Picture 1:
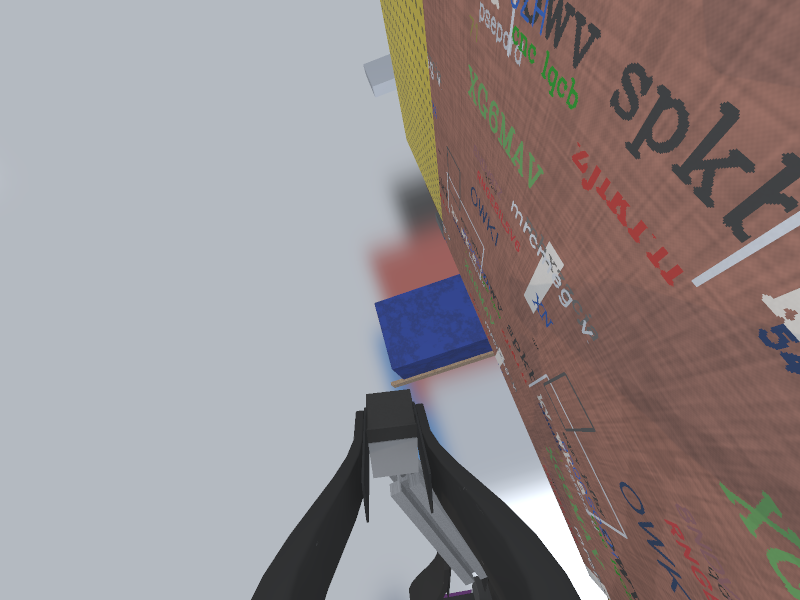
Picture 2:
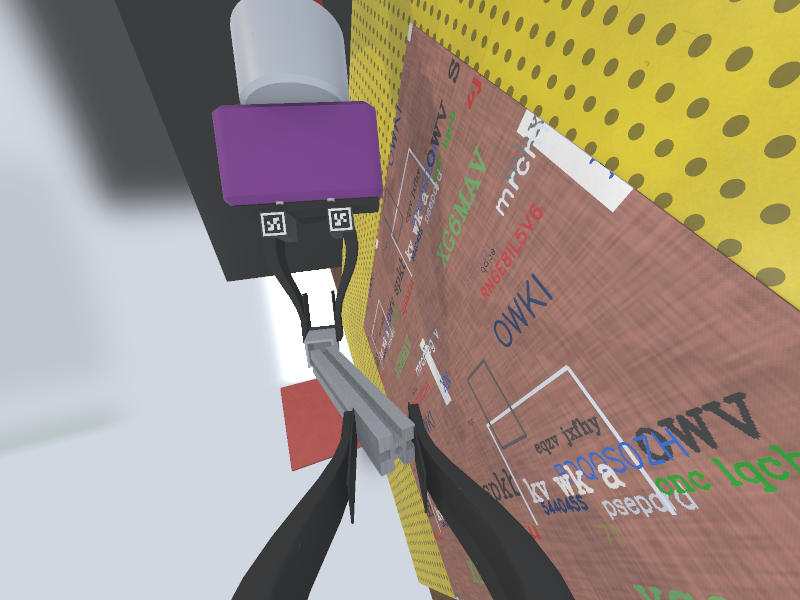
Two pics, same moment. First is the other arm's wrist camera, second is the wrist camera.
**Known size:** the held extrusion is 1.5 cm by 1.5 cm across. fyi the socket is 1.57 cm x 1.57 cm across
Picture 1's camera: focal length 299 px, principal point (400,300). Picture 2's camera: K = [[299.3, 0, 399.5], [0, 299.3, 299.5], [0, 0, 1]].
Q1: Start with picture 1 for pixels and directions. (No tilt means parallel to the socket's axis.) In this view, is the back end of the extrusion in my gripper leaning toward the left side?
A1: No
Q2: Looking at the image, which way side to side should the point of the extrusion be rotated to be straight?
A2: Right
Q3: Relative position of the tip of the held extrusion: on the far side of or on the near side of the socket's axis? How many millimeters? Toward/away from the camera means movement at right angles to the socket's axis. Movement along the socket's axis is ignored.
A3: near side, 1.2 mm
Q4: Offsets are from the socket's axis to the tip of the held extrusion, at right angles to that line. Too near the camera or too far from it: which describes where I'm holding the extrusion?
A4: Too near the camera.
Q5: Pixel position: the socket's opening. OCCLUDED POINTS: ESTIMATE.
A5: (394,454)
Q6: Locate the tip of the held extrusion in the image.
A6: (403,473)
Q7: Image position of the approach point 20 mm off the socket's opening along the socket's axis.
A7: (396,482)
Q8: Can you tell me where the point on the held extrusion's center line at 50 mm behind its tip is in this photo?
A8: (443,526)
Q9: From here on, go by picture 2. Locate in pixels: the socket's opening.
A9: (320,353)
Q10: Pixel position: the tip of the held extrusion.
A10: (323,359)
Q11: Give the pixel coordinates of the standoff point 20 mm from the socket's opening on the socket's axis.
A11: (316,367)
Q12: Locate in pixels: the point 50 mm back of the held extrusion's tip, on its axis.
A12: (351,393)
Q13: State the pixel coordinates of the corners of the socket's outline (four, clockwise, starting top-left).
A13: (307,343), (330,341), (333,362), (310,365)
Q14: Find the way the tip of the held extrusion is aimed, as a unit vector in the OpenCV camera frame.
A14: [-0.50, -0.17, 0.85]
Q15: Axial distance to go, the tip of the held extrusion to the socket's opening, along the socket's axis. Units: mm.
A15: 12.4 mm
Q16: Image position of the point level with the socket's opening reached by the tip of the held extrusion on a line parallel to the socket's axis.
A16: (325,351)
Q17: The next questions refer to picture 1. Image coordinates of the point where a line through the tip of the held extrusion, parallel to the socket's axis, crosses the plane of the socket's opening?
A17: (402,456)
